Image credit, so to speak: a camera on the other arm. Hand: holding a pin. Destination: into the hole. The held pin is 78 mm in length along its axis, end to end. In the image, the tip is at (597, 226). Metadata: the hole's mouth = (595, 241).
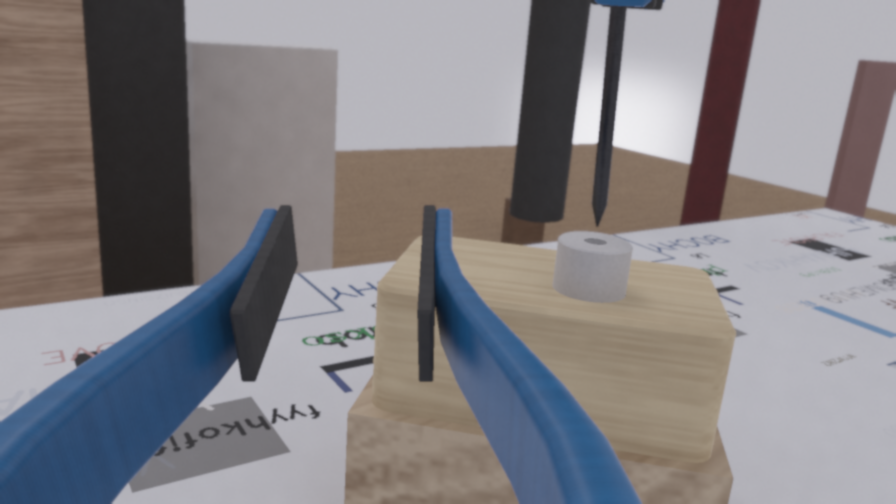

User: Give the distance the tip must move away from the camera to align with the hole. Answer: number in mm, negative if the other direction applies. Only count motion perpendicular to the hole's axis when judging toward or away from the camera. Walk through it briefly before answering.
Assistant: Tip at (597, 226), hole at (595, 241)
Gap along the axis ≈ 2.4 mm
Pushed straight in, it lands at (595, 236)
Its miss has a component of 5.2 px further from the camera
Scale that way ≈ 1.05 px/mm
Offset = 5.2 / 1.05 = 5.0 mm
Answer: -5.0
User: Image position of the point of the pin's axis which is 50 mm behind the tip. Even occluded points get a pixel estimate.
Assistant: (617, 17)
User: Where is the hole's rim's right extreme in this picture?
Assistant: (607, 242)
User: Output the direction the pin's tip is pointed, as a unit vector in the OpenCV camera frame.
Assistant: [-0.03, 0.96, 0.29]
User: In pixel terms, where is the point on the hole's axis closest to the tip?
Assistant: (596, 231)
